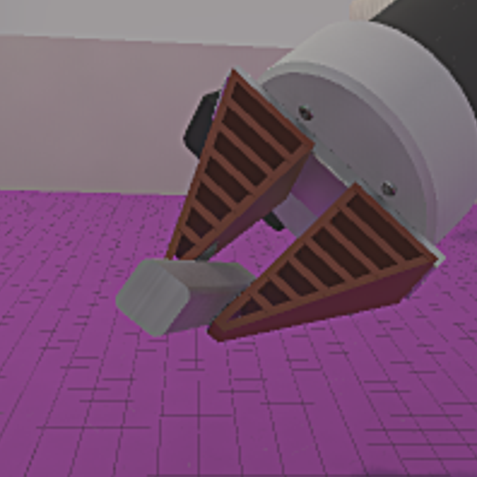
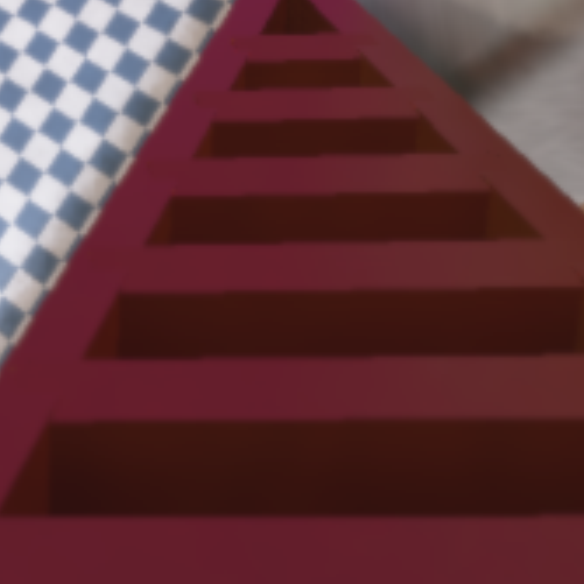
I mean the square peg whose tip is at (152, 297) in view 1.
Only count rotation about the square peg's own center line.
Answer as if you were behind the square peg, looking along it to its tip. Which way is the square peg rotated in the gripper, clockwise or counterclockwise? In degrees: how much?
Clockwise, 4°
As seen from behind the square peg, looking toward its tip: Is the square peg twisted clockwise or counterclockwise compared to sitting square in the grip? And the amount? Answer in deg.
Clockwise, 4°
